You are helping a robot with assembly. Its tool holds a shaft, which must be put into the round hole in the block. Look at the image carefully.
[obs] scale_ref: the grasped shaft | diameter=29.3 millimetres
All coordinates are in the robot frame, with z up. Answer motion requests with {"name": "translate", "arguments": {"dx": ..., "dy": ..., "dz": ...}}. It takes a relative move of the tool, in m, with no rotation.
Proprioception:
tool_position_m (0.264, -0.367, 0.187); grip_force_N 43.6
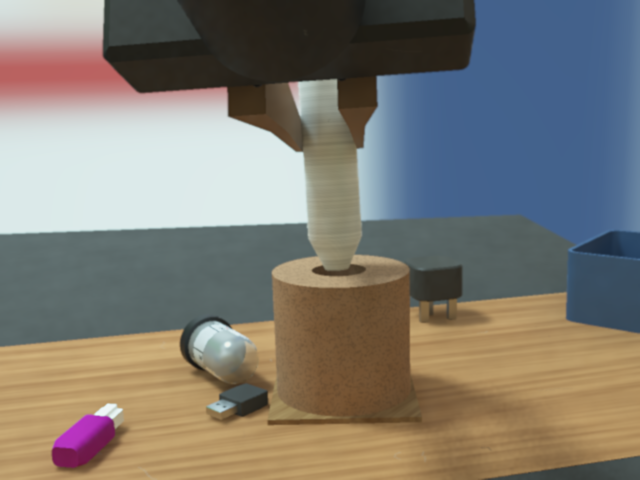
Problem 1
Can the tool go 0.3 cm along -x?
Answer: {"name": "translate", "arguments": {"dx": -0.003, "dy": 0.000, "dz": 0.000}}
